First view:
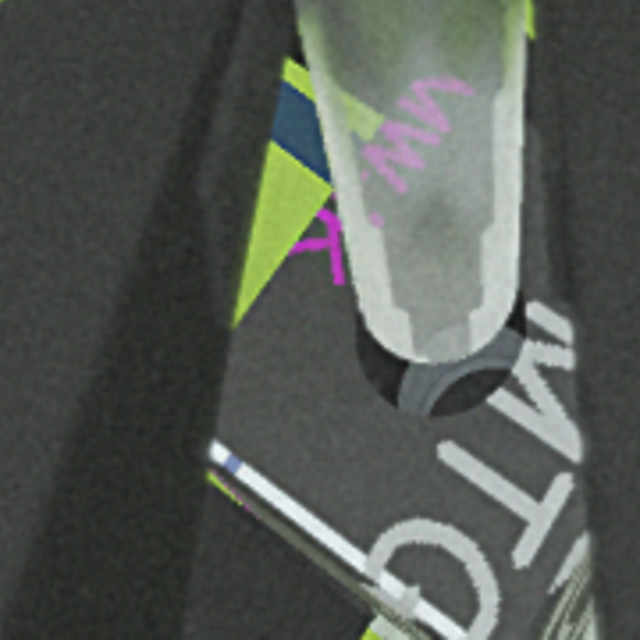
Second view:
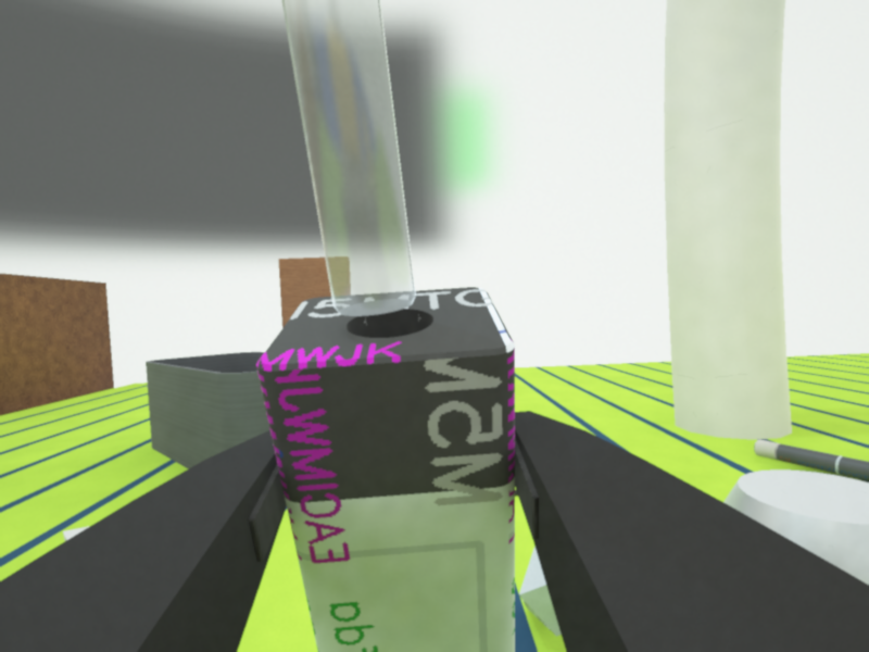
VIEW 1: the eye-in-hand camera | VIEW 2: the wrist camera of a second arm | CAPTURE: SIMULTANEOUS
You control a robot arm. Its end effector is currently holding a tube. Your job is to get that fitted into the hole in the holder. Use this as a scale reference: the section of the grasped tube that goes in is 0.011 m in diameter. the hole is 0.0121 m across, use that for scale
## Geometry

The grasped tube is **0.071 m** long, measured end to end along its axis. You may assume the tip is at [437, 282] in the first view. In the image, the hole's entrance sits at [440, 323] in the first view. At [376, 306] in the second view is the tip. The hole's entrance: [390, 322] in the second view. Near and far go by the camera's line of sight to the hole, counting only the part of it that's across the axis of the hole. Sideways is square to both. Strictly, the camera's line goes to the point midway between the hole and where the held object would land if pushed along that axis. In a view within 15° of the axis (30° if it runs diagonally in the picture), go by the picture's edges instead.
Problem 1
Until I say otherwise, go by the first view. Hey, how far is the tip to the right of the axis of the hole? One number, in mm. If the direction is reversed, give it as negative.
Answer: +0.8

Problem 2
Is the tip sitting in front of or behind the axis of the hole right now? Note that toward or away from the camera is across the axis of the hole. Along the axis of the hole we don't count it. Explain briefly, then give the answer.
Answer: The first view: tip at [437, 282], hole at [440, 323]
The second view: tip at [376, 306], hole at [390, 322]
Let g be the gap along the axis, d the offset away from the first view's camera, and s the offset to the right in the first view
s ≈ 0.8 mm
In the first view it looks 2.4 mm out along the axis: 0.33 g + 0.95 d - 0.01 s = 2.4
In the second view it looks 2.2 mm out along the axis: 0.95 g - 0.26 d + 0.19 s = 2.2
Solving: g = 2.6 mm, d = 1.6 mm
Final answer: Behind

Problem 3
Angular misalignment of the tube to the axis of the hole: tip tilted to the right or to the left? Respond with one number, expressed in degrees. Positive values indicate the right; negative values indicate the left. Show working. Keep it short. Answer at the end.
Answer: Tip at [437, 282]
30 mm back along its center line: [422, 106]
If it were straight, that would be at [363, 97]
The difference has a component of 50.9 px to the right
At about 18.7 px/mm, that's 50.9 / 18.7 = 2.7 mm
Its rear end leans asin(2.7 / 30) = 5° that way, so its tip points to the left
Final answer: -5

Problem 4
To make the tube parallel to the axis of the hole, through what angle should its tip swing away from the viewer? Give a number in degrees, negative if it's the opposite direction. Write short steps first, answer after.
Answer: If it were straight, the tube would be seen about 20° from end-on
It's seen about 17° from end-on
Its rear end leans 20 - 17 = 3° toward the viewer, so its tip points away from the viewer
Final answer: -3

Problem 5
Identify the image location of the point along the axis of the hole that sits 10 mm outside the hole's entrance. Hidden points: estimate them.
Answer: [420, 274]

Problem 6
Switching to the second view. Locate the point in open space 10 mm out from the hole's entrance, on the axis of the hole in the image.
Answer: [382, 250]

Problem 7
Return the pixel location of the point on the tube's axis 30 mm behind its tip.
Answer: [340, 58]

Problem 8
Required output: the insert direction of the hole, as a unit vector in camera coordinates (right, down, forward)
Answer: [0.06, 0.93, 0.36]

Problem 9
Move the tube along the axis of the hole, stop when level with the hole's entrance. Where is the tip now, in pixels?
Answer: [378, 325]

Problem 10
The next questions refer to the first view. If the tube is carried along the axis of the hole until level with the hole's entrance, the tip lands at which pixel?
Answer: [442, 295]

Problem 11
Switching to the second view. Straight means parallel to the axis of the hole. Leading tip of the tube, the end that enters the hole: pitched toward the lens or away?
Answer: Toward the lens

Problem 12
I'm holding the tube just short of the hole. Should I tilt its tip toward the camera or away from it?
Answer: Away from the camera.
